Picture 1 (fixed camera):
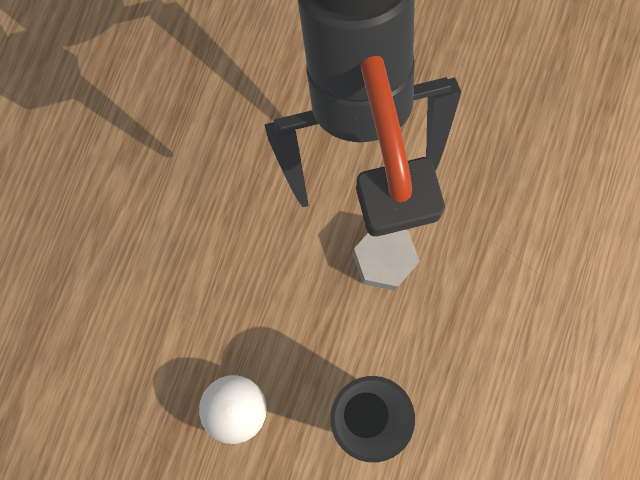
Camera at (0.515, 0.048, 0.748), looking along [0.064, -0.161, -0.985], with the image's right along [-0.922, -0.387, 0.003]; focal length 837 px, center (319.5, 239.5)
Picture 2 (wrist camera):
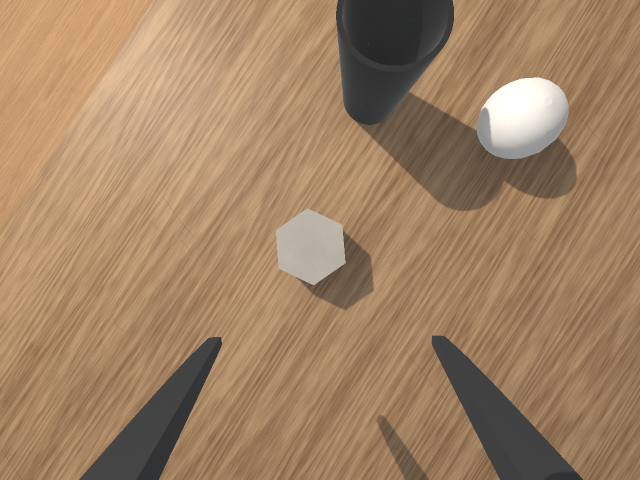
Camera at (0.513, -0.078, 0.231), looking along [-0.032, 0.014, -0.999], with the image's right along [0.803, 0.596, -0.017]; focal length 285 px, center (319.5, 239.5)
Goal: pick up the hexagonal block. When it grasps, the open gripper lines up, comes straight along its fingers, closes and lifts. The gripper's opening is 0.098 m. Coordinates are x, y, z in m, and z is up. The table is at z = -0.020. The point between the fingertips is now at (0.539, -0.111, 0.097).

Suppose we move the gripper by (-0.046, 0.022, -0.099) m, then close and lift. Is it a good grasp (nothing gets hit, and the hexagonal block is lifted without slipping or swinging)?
Yes.

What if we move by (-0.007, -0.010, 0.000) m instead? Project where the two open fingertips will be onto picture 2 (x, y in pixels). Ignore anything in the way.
(197, 348) and (407, 346)

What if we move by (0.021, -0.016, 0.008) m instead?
(231, 405) and (457, 404)

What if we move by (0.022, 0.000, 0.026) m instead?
(243, 398) and (506, 397)

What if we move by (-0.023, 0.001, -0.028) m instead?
(208, 299) and (381, 297)

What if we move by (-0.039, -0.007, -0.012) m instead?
(161, 297) and (352, 295)

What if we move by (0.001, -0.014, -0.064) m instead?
(243, 327) and (385, 326)

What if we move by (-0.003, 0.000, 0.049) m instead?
(152, 386) and (485, 385)

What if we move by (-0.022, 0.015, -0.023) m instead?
(220, 281) and (398, 279)
